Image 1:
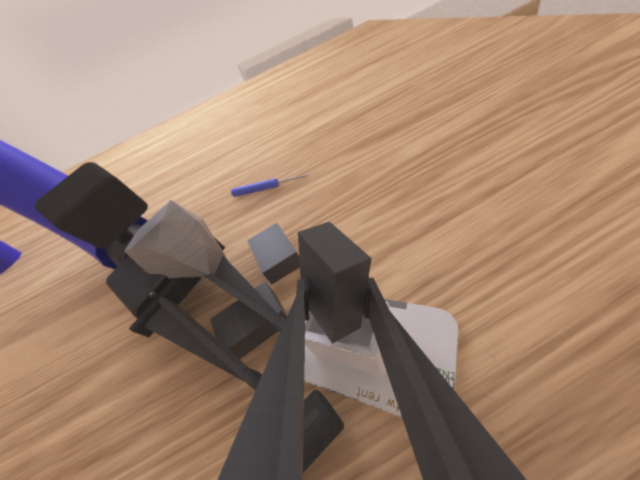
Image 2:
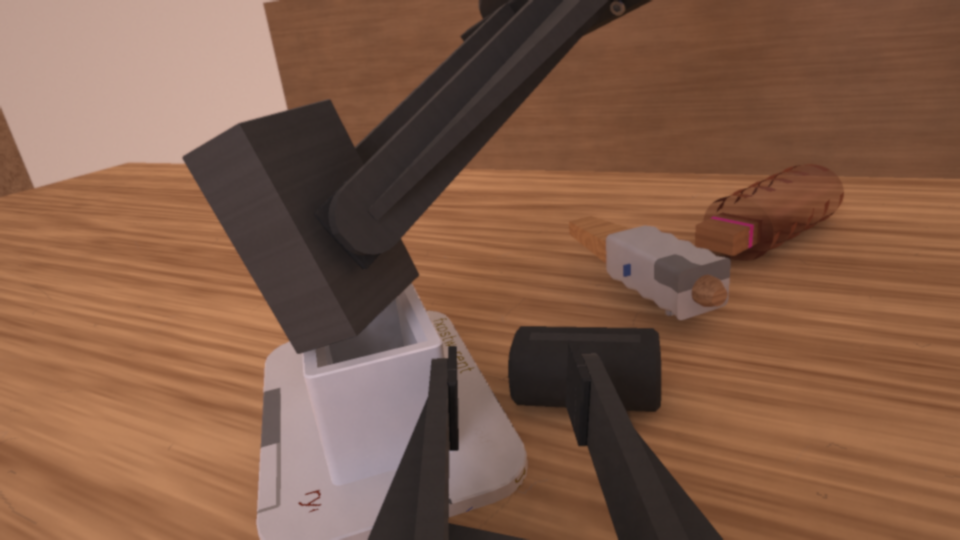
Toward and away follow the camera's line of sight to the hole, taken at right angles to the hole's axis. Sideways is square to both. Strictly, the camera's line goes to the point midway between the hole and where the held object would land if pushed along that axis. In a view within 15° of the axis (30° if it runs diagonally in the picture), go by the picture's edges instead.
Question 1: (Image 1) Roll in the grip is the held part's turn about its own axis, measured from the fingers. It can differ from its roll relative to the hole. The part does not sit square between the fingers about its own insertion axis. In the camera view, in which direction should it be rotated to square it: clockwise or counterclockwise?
Clockwise
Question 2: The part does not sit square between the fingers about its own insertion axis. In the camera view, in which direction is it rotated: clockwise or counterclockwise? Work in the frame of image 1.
Counterclockwise
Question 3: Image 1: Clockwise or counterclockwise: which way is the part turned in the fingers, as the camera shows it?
counterclockwise
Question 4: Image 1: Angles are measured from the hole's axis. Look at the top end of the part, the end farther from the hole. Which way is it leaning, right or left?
Right
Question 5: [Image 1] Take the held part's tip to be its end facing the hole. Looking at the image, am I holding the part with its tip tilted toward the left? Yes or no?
Yes
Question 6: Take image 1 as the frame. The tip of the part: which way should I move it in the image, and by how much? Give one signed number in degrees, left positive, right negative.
-20°
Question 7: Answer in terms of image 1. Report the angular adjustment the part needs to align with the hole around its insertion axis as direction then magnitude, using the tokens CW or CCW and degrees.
CCW 36
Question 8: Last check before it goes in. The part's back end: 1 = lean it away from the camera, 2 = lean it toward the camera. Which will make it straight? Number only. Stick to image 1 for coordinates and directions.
2
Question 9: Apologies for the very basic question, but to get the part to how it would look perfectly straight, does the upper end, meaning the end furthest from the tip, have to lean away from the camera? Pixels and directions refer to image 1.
No
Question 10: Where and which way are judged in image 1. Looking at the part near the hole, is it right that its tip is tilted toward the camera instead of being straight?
Yes
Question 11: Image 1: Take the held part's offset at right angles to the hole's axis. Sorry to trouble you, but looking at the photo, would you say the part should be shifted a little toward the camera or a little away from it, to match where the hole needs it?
toward
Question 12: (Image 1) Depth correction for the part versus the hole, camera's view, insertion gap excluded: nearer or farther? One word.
nearer
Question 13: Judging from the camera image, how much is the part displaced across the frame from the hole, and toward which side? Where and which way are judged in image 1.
4.1 mm toward the left
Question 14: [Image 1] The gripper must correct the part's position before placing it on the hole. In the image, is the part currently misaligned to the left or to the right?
To the left
